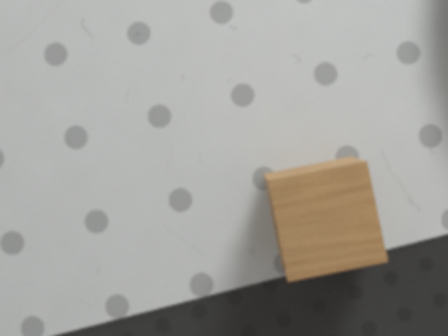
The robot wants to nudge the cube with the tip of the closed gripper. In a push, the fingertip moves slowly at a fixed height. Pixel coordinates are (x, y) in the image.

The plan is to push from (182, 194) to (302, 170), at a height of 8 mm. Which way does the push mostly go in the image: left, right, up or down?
right

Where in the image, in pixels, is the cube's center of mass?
(321, 214)

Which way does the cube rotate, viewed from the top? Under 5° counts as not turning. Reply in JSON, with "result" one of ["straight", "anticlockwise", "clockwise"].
{"result": "clockwise"}
